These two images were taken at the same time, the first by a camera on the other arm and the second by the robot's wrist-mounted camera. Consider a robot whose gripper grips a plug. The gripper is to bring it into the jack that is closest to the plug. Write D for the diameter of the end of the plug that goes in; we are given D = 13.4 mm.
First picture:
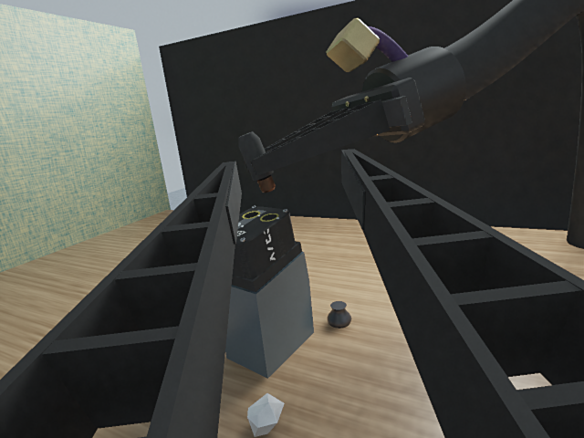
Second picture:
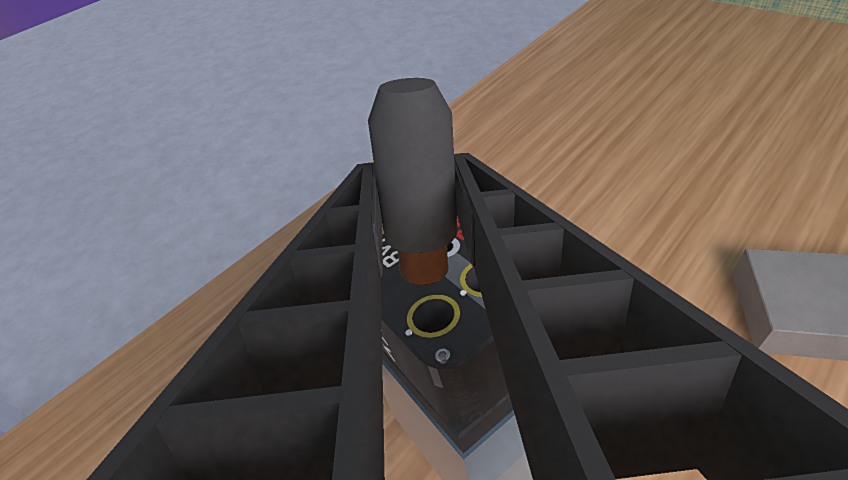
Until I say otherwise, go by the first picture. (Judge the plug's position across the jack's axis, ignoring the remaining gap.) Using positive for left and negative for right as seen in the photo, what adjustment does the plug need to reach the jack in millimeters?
+5.0 mm
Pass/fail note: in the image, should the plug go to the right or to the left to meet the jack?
To the left
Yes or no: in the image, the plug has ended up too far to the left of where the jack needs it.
No
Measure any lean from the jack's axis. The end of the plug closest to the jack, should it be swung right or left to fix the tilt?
It should be swung left.
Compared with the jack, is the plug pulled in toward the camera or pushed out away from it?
Pushed out
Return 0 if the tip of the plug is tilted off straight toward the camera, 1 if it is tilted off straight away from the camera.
0
